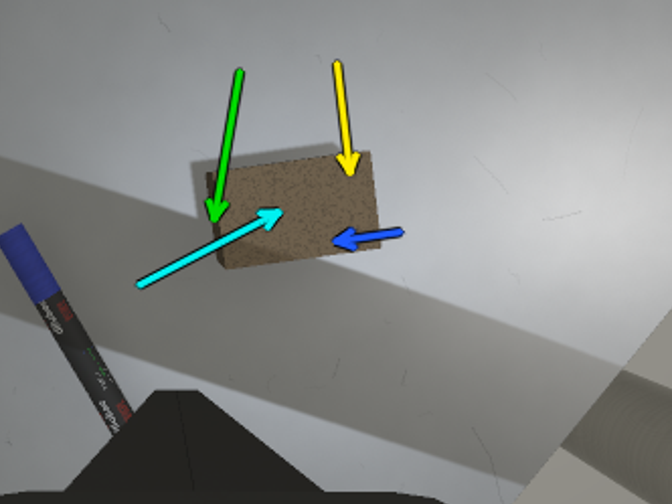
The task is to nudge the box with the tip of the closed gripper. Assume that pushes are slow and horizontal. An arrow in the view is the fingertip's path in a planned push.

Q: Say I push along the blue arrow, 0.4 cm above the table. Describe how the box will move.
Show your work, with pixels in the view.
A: The push goes from [399, 232] to [336, 241].
In the view, it goes mostly left.
The center of mass is at [288, 208]. Projected to the push's height, it's at [282, 207].
The push's line passes below the center of mass.
Pushing left, below the center of mass, turns it clockwise.
Answer: It slides, and turns clockwise by about 20° (seen from above).
